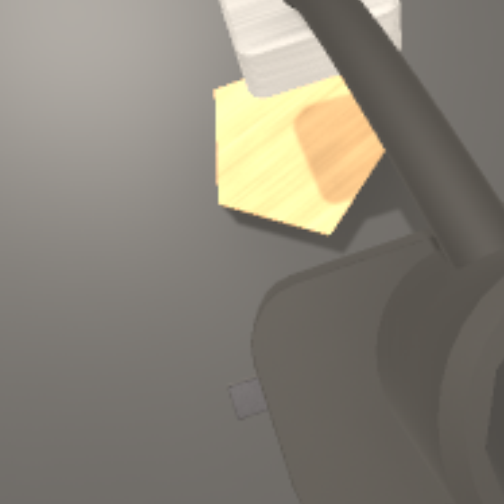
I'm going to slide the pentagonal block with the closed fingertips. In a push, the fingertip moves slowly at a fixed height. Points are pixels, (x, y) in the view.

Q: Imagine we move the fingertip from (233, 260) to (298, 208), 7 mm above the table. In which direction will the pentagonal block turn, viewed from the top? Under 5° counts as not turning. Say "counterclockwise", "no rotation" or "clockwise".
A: counterclockwise
